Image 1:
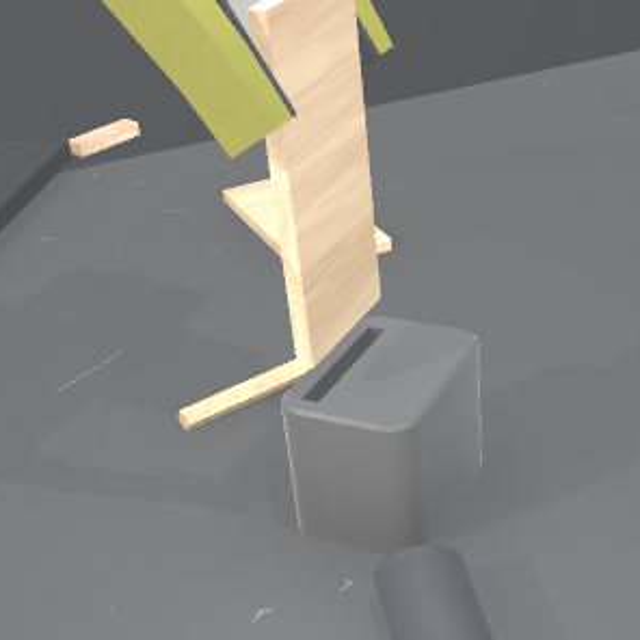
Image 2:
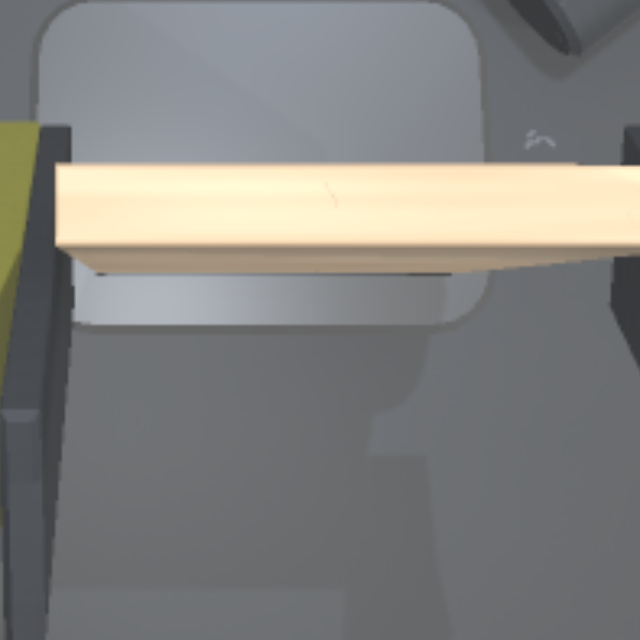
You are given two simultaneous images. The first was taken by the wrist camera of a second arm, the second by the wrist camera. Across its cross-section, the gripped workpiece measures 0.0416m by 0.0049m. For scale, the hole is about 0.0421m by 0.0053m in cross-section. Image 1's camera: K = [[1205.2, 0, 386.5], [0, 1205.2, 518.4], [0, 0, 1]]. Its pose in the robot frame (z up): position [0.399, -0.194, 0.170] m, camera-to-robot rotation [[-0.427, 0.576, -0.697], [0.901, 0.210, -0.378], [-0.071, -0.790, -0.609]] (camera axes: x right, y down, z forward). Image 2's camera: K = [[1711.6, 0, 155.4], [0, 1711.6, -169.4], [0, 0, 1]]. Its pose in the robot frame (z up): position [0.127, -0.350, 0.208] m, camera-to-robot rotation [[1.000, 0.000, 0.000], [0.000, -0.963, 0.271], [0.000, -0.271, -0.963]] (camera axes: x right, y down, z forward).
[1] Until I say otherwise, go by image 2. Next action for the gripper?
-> It's lined up and straight, so guide it straight in.

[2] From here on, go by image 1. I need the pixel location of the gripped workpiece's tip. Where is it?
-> (340, 331)

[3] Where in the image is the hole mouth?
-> (344, 363)

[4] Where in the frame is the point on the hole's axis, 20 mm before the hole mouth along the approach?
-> (337, 299)

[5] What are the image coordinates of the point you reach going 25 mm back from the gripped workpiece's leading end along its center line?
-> (331, 247)

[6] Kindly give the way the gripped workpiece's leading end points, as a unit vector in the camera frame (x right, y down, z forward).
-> [0.08, 0.79, 0.61]

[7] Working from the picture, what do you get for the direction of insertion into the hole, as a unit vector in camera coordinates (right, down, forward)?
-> [0.07, 0.79, 0.61]

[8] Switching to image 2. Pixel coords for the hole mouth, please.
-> (273, 253)

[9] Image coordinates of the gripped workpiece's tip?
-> (281, 250)

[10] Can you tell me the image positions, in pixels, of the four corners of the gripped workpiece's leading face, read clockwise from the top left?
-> (97, 228), (464, 228), (466, 272), (96, 272)

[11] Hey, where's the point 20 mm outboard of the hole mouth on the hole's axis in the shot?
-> (285, 246)

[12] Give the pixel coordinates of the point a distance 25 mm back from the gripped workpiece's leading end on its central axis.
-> (300, 242)

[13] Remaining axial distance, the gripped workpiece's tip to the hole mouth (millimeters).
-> 10 mm

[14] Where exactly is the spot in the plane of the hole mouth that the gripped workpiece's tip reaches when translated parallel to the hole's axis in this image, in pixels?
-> (275, 253)

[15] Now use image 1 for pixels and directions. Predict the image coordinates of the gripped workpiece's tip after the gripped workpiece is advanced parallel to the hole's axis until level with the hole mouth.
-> (344, 363)

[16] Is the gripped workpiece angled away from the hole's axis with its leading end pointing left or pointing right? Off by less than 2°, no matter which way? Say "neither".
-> neither
